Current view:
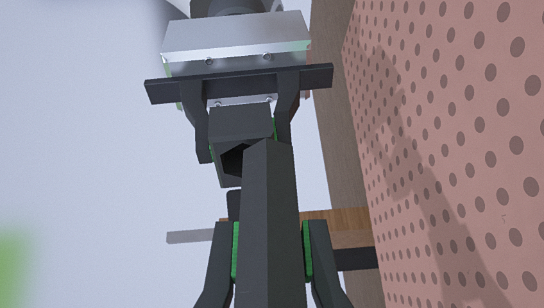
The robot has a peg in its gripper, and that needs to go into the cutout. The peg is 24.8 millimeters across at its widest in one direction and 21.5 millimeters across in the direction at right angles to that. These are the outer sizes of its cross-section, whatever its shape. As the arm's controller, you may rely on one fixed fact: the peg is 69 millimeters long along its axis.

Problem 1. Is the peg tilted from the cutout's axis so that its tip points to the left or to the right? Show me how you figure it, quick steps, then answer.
Tip at [269, 158]
50 mm back along its center line: [271, 263]
If it were straight, that would be at [283, 264]
The difference has a component of 11.3 px to the left
At about 2.96 px/mm, that's 11.3 / 2.96 = 3.8 mm
Its rear end leans asin(3.8 / 50) = 4° that way, so its tip points to the right
=> Right
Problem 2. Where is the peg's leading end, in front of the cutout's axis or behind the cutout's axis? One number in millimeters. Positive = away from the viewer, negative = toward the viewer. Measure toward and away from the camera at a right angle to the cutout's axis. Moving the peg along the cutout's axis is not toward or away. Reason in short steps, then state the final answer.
Tip at [269, 158], cutout at [245, 162]
Gap along the axis ≈ 5.4 mm
Pushed straight in, it lands at [268, 149]
Its miss has a component of 10.5 px toward the viewer
Scale that way ≈ 1.51 px/mm
Offset = 10.5 / 1.51 = 7.0 mm
=> -7.0
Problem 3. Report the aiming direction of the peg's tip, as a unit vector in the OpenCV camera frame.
[-0.02, -0.71, 0.71]
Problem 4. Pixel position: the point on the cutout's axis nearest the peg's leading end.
[245, 170]
